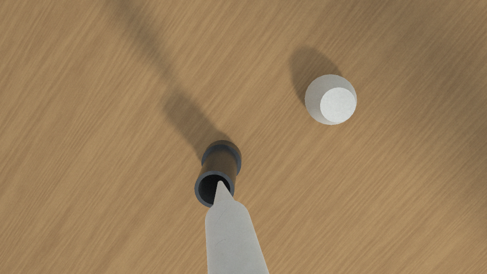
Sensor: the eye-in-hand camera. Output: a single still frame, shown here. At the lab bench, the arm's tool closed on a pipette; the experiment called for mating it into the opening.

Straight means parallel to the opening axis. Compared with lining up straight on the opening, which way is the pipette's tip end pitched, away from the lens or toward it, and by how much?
Away from the lens, 3°
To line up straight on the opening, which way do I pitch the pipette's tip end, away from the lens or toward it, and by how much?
Toward the lens, 3°
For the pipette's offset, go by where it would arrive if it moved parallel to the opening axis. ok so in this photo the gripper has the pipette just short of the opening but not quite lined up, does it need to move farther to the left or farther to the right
farther to the left
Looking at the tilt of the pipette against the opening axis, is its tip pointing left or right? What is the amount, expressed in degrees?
Left, 8°
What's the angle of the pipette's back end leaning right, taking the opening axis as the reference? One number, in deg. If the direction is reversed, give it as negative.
+8
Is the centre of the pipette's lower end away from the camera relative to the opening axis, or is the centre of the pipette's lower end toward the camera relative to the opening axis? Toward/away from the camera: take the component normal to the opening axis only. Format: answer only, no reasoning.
Toward
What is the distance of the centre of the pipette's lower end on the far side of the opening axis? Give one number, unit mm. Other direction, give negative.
-5.7
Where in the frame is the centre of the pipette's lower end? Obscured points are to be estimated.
(220, 183)
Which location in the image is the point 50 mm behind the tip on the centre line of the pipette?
(230, 233)
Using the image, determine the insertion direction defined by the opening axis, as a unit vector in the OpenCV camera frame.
[0.03, -0.23, 0.97]
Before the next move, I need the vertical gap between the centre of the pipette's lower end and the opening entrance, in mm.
5.0 mm
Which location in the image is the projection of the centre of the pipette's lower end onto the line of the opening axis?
(213, 193)
